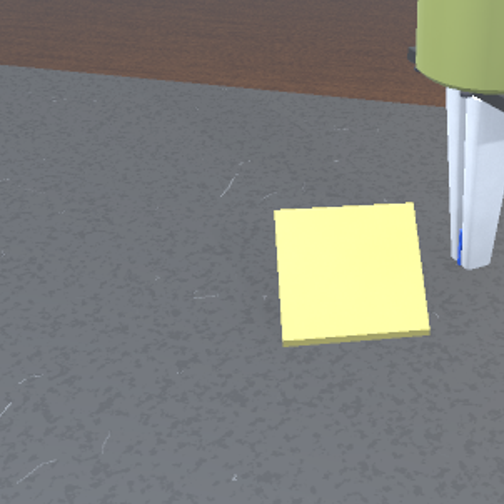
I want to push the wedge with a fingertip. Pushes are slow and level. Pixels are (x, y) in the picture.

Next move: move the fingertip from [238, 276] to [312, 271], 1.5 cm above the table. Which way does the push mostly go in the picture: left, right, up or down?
right

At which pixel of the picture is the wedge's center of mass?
[349, 275]

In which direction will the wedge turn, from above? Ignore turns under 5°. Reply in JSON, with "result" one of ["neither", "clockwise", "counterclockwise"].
{"result": "neither"}
